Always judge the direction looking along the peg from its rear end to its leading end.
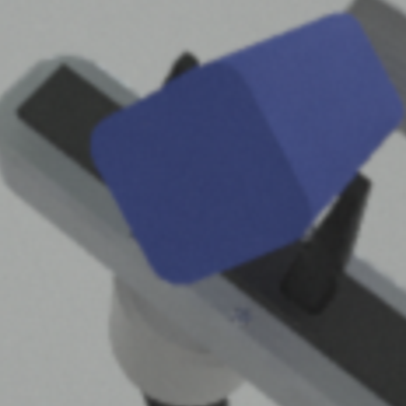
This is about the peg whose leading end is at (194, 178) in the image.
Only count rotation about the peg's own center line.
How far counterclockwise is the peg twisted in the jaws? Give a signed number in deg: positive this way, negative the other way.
28
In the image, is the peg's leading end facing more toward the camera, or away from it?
toward
